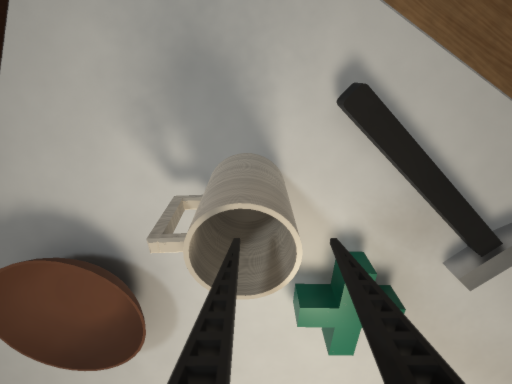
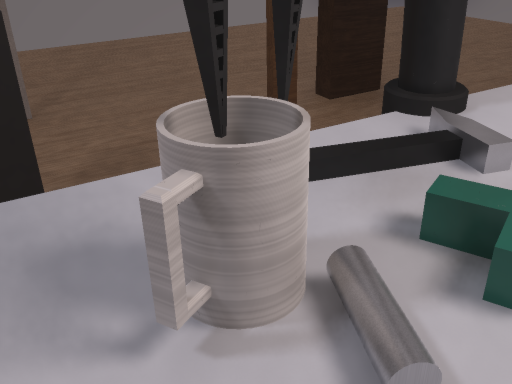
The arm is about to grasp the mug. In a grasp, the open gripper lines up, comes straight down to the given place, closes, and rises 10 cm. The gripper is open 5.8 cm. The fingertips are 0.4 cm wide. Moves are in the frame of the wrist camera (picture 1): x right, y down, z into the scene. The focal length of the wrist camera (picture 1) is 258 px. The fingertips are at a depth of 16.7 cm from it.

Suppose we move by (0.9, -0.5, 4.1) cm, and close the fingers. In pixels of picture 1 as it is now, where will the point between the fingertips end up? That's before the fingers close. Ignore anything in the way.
(290, 224)

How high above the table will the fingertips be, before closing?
5.2 cm

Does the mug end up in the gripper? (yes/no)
yes

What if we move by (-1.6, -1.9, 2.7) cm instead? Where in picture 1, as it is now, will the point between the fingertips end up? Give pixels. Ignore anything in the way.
(259, 208)

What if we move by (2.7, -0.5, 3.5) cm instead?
(314, 225)
